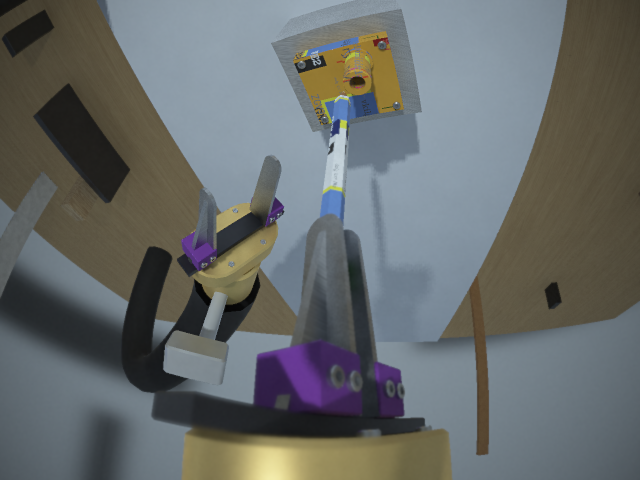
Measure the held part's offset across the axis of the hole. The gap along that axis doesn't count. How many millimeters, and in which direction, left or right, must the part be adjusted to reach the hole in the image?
8.5 mm, right
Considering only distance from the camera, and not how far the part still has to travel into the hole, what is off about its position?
It is too far from the camera
